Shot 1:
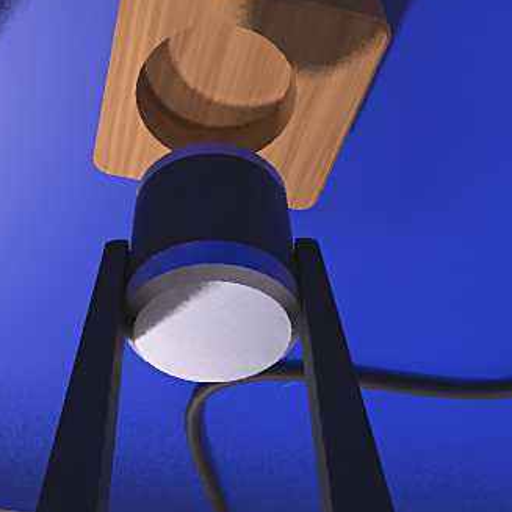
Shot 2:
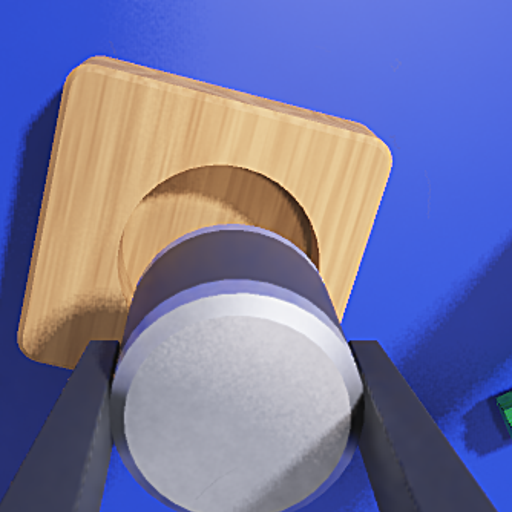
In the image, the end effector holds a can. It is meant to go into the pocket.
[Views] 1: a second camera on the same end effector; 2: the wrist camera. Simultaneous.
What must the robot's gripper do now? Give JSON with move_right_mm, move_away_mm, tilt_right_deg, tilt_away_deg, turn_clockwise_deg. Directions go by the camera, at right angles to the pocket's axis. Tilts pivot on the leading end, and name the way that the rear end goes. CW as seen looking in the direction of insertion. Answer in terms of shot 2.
{"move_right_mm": -1.3, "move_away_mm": 1.9, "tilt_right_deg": 0, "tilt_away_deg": 0, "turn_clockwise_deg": 0}
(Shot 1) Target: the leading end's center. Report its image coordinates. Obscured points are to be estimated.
(211, 197)
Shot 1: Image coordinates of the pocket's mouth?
(216, 98)
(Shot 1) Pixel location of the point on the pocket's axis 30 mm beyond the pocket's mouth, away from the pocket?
(216, 174)
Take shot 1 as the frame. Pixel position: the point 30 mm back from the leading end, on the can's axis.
(212, 304)
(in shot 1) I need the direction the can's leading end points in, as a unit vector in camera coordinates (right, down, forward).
[-0.01, -0.68, 0.73]
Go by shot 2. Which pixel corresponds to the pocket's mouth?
(218, 266)
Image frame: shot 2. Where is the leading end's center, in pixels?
(230, 318)
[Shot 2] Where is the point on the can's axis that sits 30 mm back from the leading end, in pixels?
(235, 397)
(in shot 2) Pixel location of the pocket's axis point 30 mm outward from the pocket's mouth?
(222, 319)
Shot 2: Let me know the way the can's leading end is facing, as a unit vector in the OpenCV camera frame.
[0.00, -0.39, 0.92]
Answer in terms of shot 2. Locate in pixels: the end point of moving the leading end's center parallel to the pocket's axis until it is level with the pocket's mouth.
(224, 256)
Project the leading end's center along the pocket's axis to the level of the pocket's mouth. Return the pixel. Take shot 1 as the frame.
(211, 104)
